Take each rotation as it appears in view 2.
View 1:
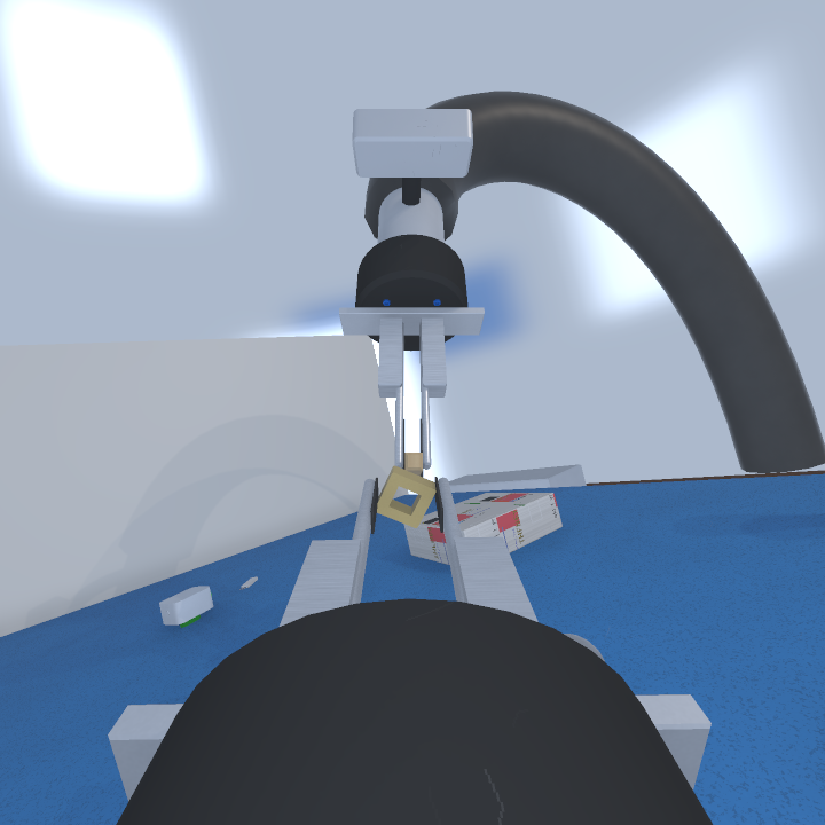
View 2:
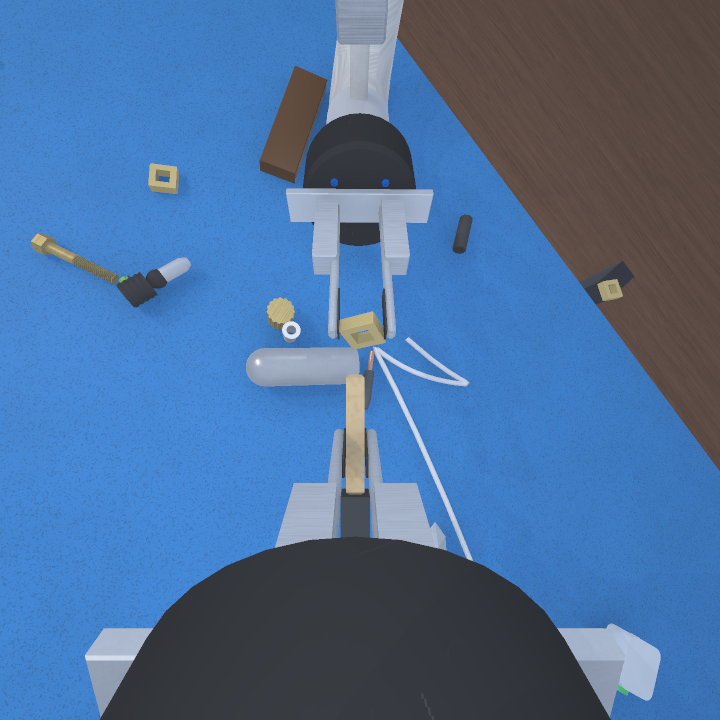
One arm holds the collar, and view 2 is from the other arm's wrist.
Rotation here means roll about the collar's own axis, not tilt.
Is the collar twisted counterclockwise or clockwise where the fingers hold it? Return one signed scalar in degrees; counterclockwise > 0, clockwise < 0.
25

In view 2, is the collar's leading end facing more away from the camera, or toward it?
toward
